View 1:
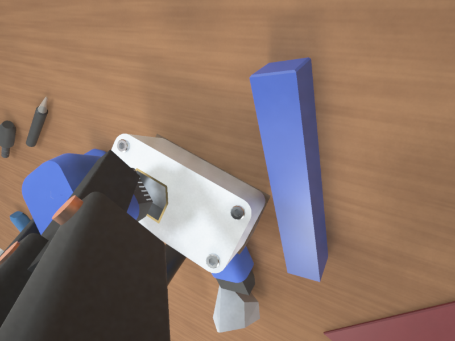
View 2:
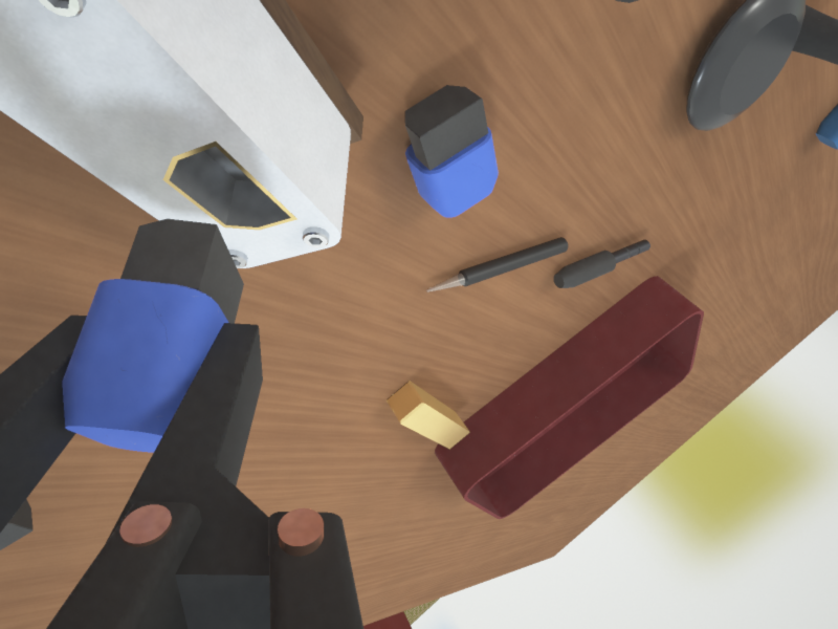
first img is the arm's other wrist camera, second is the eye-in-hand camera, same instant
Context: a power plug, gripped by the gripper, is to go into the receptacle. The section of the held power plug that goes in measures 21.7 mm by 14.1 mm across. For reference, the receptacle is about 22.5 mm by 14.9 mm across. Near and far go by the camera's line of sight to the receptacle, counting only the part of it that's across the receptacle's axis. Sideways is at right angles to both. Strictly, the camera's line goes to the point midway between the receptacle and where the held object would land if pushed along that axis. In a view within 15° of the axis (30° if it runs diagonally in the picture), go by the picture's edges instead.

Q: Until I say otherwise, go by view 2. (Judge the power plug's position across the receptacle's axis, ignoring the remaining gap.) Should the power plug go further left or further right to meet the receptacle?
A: right
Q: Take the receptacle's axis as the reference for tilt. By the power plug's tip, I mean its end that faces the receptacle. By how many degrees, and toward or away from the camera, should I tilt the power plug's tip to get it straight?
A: 3 degrees, away from the camera.
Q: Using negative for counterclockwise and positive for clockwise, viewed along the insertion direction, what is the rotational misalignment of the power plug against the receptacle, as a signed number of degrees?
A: +29°
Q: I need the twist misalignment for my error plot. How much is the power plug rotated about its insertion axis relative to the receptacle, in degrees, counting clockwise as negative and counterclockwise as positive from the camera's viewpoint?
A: -29°
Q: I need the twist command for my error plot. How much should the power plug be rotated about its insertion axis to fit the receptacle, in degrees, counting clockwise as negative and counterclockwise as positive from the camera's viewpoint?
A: 29°
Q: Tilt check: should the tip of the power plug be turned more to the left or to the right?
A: left
